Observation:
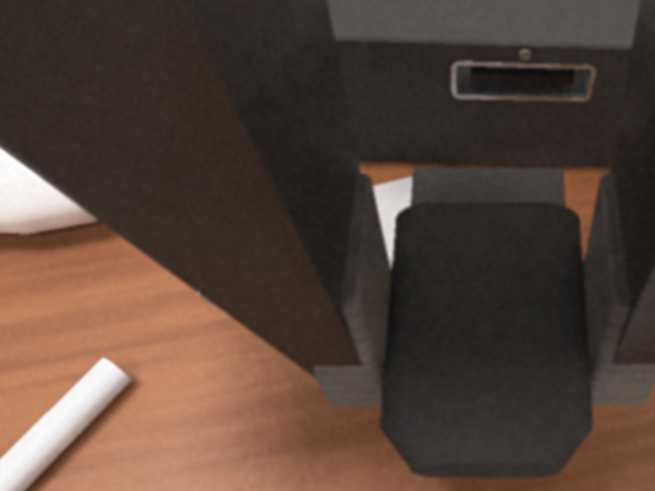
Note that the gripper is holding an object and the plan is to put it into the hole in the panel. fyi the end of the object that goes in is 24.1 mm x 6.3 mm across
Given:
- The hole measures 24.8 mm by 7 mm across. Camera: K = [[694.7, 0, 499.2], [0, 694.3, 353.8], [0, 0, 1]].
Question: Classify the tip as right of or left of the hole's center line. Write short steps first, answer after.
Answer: Tip at (488, 179), hole at (522, 82)
Gap along the axis ≈ 26.6 mm
Pushed straight in, it lands at (488, 64)
Its miss has a component of 34.5 px left
Scale that way ≈ 5.46 px/mm
Offset = 34.5 / 5.46 = 6.3 mm
So: left
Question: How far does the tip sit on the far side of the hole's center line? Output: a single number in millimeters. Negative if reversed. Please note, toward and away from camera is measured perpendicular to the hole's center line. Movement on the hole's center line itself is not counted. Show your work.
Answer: Tip at (488, 179), hole at (522, 82)
Gap along the axis ≈ 26.6 mm
Pushed straight in, it lands at (488, 64)
Its miss has a component of 19.0 px towards the camera
Scale that way ≈ 4.39 px/mm
Offset = 19.0 / 4.39 = 4.3 mm
So: -4.3
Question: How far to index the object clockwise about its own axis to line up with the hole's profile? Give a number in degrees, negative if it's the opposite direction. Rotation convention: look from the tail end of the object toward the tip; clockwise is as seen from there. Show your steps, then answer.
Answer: Across its tip, its midline runs from (414, 179) to (561, 179)
Matched to the hole, that would run from (414, 177) to (561, 181)
So it's rolled about 2° counterclockwise
So: 2
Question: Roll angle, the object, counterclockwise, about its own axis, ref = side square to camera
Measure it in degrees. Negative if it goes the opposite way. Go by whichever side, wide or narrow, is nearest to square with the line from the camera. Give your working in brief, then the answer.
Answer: Across its tip, its midline runs from (414, 179) to (561, 179)
Square to the camera, that would run from (414, 178) to (561, 180)
So it's rolled about 1° counterclockwise
So: 1
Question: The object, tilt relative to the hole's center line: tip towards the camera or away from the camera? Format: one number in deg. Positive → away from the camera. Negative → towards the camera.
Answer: -1
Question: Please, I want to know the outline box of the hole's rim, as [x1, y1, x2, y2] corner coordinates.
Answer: [455, 65, 592, 98]
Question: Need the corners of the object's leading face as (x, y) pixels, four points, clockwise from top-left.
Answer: (412, 166), (563, 167), (560, 192), (416, 191)
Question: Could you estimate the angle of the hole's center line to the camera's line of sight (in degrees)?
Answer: 42
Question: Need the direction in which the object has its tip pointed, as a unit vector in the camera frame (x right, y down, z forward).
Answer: [0.00, -0.91, 0.42]
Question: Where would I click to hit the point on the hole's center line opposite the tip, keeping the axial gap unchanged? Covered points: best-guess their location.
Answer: (526, 195)
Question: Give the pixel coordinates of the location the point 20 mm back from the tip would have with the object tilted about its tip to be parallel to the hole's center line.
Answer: (488, 283)
